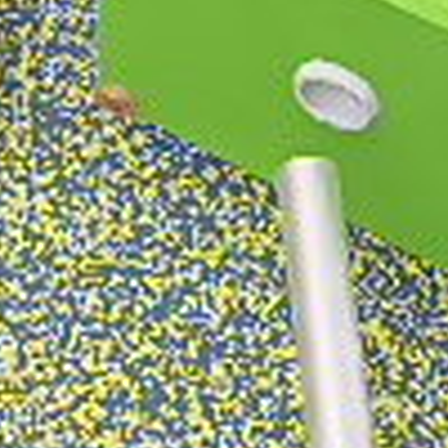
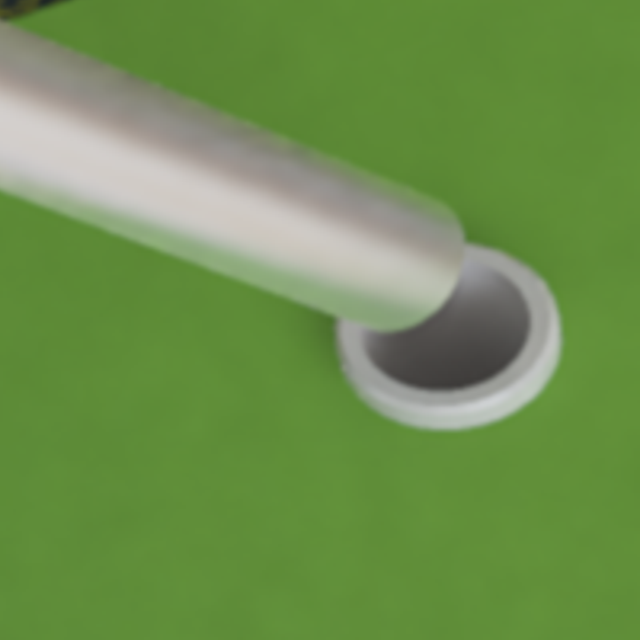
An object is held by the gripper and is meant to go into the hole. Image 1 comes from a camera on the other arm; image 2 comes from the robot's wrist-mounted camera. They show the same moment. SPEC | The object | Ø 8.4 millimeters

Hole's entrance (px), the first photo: (331, 102)
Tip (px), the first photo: (306, 171)
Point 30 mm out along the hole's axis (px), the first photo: (232, 279)
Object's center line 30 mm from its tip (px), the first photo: (334, 390)
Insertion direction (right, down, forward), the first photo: [0.45, -0.70, 0.56]
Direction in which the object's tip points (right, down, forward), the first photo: [-0.10, -0.81, 0.57]
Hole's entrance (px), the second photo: (443, 324)
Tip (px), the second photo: (399, 262)
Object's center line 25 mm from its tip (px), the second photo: (91, 141)
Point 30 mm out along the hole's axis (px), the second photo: (385, 58)
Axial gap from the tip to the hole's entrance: 12.4 mm
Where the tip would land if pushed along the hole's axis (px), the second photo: (423, 361)
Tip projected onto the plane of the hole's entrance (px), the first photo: (345, 100)
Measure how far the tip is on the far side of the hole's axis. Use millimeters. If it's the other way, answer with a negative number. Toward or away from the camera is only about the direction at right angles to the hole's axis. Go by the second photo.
-2.4
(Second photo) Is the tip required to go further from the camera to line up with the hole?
Yes
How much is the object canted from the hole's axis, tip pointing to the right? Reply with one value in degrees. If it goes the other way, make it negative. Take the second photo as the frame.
33
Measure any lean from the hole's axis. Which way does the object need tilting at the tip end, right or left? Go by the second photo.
Left
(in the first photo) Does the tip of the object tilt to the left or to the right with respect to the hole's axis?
Left
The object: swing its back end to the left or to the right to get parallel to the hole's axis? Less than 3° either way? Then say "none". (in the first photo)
Left
